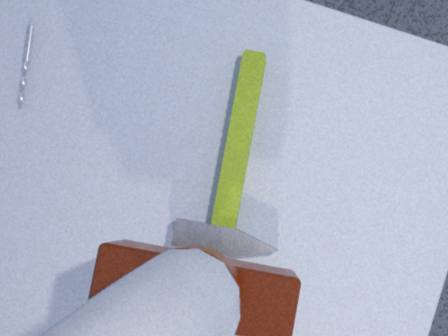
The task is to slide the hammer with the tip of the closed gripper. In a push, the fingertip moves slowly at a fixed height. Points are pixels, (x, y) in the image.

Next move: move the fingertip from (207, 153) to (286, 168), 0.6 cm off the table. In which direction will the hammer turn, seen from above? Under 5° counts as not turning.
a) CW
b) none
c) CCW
a
